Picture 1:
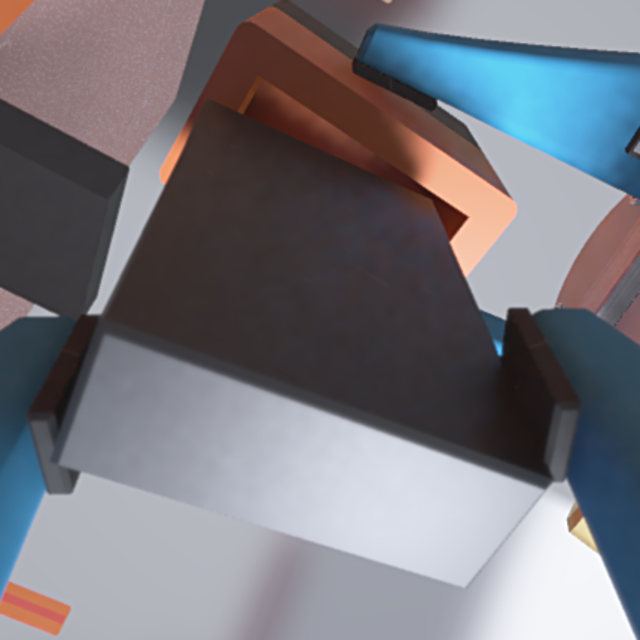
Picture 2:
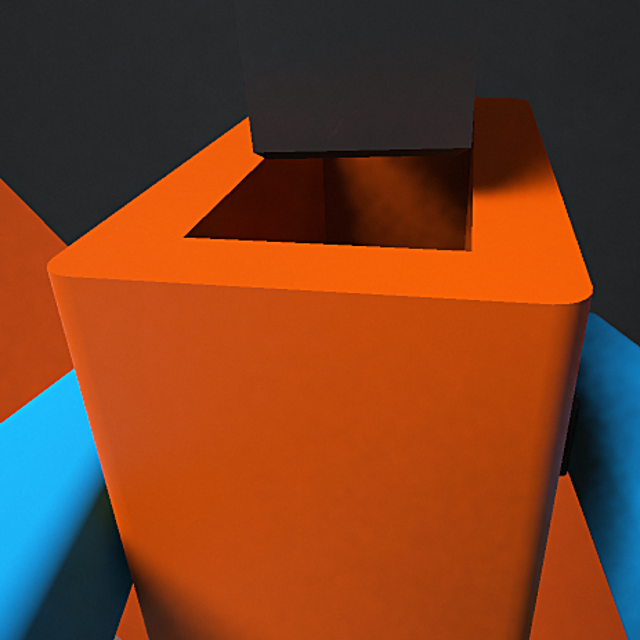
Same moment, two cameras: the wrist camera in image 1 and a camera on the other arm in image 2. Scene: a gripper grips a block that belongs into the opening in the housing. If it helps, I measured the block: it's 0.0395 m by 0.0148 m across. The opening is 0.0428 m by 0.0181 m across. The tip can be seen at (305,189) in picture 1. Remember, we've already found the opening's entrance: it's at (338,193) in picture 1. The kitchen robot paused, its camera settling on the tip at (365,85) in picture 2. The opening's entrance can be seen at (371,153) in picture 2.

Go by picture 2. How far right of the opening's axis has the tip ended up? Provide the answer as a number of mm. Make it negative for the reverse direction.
-0.5
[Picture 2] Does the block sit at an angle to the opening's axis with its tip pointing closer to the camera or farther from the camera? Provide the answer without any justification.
farther
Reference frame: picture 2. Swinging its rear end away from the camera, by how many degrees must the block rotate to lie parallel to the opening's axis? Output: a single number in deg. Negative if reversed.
5
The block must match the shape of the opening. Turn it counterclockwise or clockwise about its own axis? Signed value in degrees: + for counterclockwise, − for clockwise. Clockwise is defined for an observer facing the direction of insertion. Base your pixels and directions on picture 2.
-8
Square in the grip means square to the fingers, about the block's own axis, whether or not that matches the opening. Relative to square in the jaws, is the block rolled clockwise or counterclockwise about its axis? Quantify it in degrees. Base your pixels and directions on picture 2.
25 deg clockwise
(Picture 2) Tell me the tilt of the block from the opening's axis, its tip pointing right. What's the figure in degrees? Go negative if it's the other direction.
1
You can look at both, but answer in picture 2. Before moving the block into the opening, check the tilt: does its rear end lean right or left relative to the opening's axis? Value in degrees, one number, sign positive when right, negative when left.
-1
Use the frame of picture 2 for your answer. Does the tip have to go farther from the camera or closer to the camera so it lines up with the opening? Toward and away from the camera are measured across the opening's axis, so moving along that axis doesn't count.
closer
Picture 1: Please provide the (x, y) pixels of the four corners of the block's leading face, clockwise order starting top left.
(210,103), (424,200), (388,265), (182,179)
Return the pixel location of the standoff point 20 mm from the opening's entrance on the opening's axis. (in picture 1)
(335,233)
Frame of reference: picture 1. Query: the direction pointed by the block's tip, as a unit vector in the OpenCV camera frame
[-0.04, -0.51, 0.86]
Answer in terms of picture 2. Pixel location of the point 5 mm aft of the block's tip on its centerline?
(363,27)
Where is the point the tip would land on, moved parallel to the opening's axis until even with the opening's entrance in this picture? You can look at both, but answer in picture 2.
(365,137)
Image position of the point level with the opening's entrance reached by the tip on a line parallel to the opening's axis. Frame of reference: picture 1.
(307,181)
